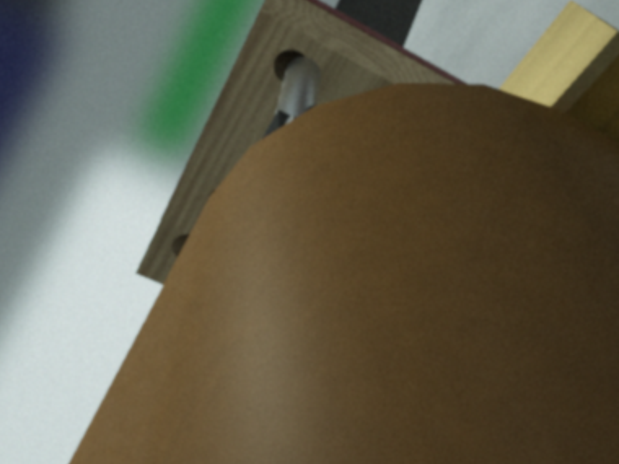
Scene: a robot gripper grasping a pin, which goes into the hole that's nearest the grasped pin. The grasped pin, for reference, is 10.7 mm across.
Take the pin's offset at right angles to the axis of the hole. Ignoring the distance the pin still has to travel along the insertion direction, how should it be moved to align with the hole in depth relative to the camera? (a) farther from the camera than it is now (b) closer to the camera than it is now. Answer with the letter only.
b
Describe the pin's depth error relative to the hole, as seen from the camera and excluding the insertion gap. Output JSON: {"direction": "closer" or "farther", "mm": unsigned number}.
{"direction": "farther", "mm": 1.3}
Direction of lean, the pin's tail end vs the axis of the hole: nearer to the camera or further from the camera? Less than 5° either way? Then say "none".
none
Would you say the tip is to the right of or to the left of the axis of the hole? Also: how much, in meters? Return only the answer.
0.0041 m right
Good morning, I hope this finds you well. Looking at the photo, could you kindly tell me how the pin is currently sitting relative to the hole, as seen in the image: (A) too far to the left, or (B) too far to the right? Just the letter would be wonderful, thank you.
B
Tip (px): (303, 74)
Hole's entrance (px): (291, 66)
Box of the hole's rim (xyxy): [273, 49, 308, 83]
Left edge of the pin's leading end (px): (286, 70)
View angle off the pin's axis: 22°
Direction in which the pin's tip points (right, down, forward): [0.08, -0.54, 0.84]
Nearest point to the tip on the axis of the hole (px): (291, 67)
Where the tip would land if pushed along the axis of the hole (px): (303, 73)
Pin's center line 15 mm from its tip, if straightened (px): (299, 93)
